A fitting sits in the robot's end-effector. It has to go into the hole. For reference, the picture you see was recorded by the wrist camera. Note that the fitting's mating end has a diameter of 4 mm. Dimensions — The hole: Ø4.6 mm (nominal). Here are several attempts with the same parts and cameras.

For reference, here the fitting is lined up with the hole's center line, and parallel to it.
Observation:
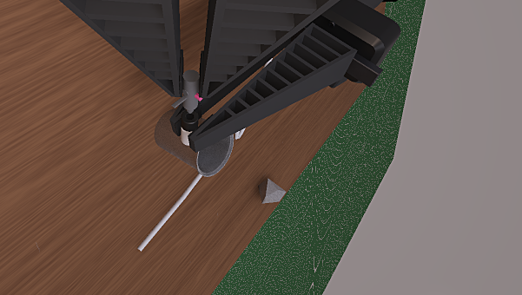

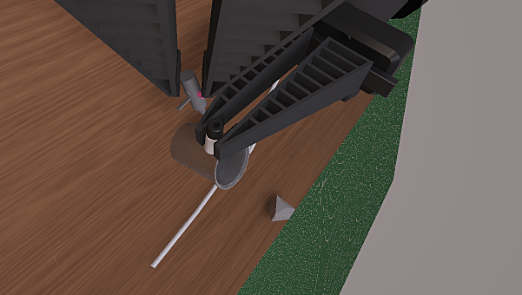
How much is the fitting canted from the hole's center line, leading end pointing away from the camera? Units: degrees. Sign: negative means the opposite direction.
3
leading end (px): [203, 113]
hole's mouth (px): [215, 124]
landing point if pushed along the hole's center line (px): [202, 123]

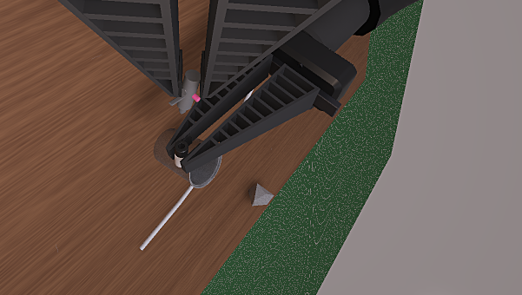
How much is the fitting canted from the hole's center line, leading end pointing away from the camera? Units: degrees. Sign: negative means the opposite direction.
-3
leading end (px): [181, 112]
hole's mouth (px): [181, 146]
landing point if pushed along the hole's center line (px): [181, 159]

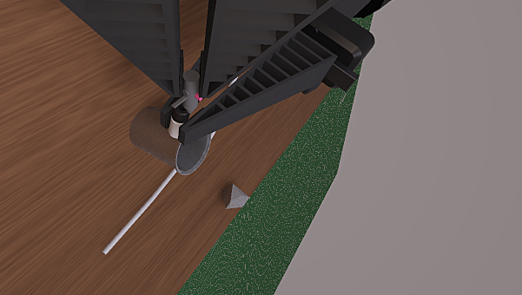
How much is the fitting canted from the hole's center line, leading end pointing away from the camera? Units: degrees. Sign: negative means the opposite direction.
4
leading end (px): [190, 112]
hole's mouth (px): [182, 107]
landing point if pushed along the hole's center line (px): [189, 113]

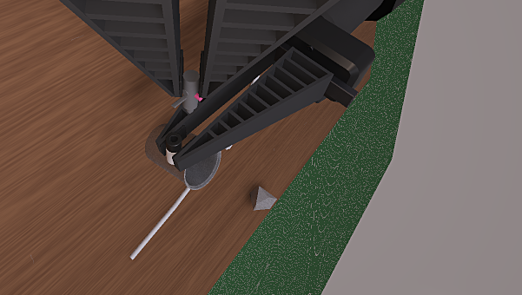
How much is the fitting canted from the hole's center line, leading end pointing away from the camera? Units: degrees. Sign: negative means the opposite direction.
0
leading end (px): [189, 112]
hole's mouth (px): [173, 138]
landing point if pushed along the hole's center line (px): [188, 134]

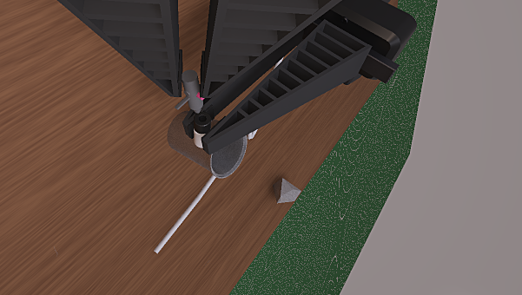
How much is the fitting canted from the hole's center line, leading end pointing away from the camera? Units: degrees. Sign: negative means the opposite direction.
0
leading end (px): [197, 112]
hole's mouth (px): [202, 118]
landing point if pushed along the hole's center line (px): [197, 114]

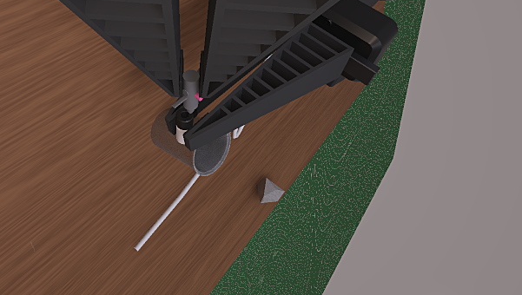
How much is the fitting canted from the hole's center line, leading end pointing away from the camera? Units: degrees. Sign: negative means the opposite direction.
0
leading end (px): [190, 112]
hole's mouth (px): [184, 114]
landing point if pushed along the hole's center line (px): [190, 114]

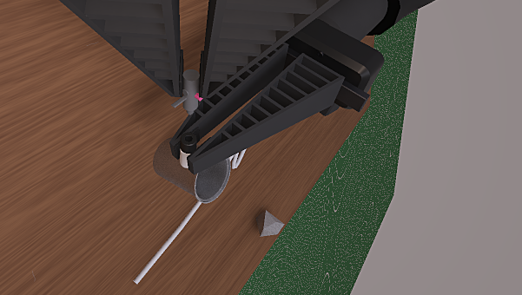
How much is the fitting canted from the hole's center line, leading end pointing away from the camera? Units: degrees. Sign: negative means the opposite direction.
3
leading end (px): [190, 113]
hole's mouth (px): [188, 138]
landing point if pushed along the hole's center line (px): [188, 136]
